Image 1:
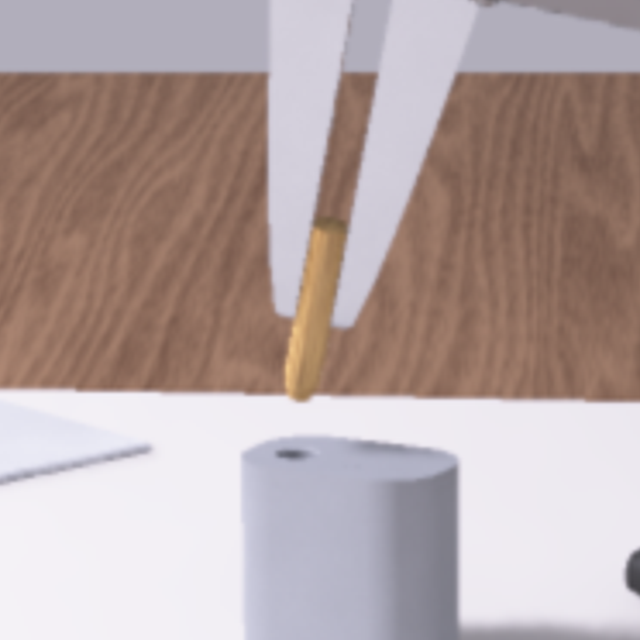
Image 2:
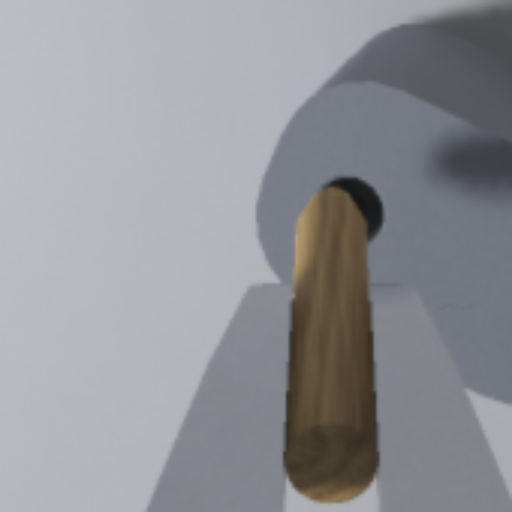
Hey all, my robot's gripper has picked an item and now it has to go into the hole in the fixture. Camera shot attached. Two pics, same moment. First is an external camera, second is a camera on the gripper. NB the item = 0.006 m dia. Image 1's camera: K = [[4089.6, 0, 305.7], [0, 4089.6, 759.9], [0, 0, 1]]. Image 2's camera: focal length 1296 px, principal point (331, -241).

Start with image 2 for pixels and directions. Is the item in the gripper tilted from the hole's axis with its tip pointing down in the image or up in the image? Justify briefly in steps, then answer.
Tip at (331, 207)
30 mm back along its center line: (331, 452)
If it were straight, that would be at (238, 343)
The difference has a component of 110.5 px down in the image
At about 15.49 px/mm, that's 110.5 / 15.49 = 7.1 mm
Its back end leans asin(7.1 / 30) = 14° that way, so its tip points up in the image
Answer: up
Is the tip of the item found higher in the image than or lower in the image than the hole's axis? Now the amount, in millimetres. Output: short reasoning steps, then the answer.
Tip at (331, 207), hole at (349, 212)
Gap along the axis ≈ 8.7 mm
Pushed straight in, it lands at (349, 180)
Its miss has a component of 32.9 px up in the image
Scale that way ≈ 10.67 px/mm
Offset = 32.9 / 10.67 = 3.1 mm
Answer: 3.1 mm higher
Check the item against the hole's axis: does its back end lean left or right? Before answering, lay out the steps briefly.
Tip at (331, 207)
30 mm back along its center line: (331, 452)
If it were straight, that would be at (238, 343)
The difference has a component of 88.4 px right
At about 14.83 px/mm, that's 88.4 / 14.83 = 6.0 mm
Its back end leans asin(6.0 / 30) = 12° that way, so its tip points left
Answer: right
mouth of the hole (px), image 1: (297, 453)
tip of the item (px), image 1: (299, 396)
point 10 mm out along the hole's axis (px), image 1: (296, 393)
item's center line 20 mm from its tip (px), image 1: (319, 287)
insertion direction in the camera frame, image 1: [0.01, 0.95, 0.32]
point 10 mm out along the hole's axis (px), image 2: (327, 247)
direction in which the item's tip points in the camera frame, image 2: [0.00, -0.20, 0.98]
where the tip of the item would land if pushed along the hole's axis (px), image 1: (300, 448)
